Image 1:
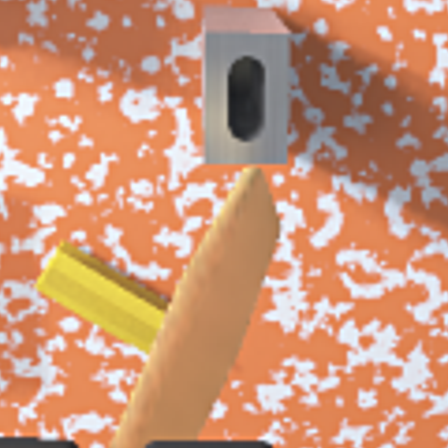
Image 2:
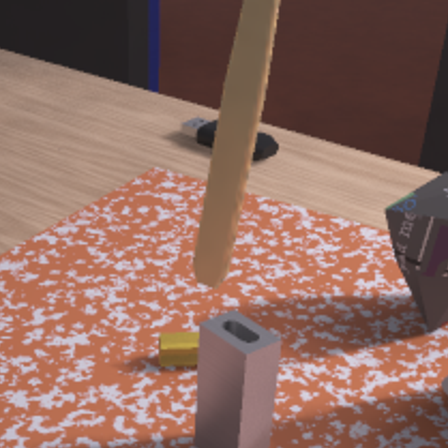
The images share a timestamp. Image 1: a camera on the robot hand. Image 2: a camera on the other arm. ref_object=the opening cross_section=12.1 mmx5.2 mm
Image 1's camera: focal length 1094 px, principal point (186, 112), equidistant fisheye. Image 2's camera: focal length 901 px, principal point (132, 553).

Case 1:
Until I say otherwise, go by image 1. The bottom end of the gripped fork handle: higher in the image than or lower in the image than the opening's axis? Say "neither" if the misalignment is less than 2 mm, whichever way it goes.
Lower
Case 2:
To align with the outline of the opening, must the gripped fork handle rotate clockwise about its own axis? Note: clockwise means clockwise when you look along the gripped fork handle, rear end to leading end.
Yes
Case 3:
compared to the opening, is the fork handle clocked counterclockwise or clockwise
counterclockwise
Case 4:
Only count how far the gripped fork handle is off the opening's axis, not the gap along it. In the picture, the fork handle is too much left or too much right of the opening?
Too much right
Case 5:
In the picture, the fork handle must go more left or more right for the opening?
More left
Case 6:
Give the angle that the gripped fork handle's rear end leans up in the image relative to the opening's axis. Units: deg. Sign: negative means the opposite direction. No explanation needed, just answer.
0
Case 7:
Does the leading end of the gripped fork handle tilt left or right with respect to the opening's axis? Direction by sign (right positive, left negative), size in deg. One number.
10
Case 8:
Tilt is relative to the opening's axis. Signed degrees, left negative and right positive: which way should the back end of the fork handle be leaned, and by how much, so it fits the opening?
+10°
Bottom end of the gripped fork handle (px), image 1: (264, 195)
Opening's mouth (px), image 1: (246, 99)
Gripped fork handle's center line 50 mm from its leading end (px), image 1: (202, 333)
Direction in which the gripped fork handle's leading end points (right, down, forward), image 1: [0.18, -0.17, 0.97]
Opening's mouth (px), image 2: (240, 331)
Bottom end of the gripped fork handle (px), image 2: (207, 284)
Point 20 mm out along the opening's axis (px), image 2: (246, 257)
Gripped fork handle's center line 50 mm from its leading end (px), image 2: (248, 67)
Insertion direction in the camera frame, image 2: [0.01, 0.71, 0.70]
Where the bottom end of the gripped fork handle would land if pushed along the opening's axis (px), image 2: (205, 315)
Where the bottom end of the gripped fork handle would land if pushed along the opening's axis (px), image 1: (260, 179)
